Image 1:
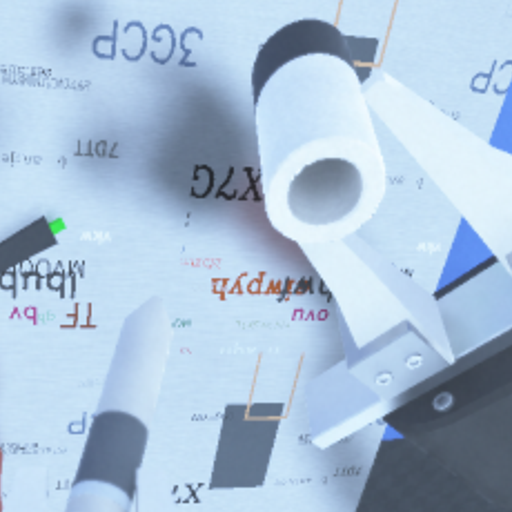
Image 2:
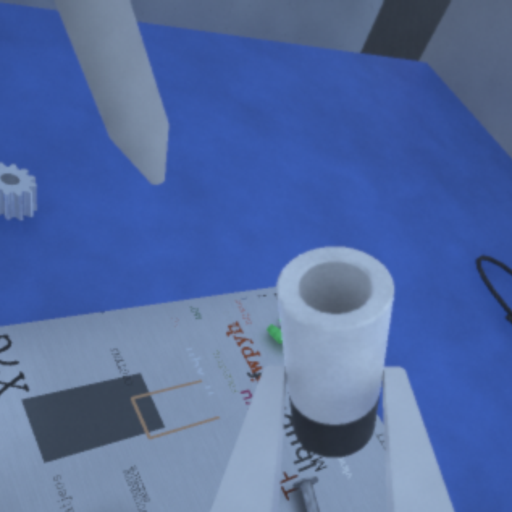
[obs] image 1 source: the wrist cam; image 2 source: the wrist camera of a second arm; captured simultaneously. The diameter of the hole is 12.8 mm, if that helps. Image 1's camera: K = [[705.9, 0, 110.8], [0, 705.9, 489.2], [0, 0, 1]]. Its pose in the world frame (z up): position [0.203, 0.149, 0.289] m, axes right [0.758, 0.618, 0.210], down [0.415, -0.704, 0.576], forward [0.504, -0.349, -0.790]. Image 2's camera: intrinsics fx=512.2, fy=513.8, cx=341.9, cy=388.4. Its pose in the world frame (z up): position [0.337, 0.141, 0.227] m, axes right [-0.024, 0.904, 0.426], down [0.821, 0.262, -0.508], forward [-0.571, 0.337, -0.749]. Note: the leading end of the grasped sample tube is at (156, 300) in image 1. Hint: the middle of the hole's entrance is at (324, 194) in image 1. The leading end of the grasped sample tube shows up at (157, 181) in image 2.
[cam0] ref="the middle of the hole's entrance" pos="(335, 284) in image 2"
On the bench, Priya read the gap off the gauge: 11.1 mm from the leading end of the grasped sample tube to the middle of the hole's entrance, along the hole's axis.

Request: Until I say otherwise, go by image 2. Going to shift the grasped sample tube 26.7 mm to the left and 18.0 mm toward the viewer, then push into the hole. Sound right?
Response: No. That move goes the wrong way. Tilt the grasped sample tube's back end 4 deg to the right and 8 deg toward the viewer, pivoting on its tip. Shift the grasped sample tube 26.7 mm to the right and 18.0 mm toward the viewer. Then guide it straight in.
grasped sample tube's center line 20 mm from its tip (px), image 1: (134, 377)
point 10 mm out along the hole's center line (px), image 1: (331, 229)
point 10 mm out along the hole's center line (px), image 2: (335, 236)
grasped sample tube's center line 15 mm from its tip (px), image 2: (121, 81)
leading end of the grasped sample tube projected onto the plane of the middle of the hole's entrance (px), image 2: (174, 235)
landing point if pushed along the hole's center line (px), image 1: (157, 263)

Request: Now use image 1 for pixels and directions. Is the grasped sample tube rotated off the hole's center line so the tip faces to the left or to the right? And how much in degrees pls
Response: right, 9 deg
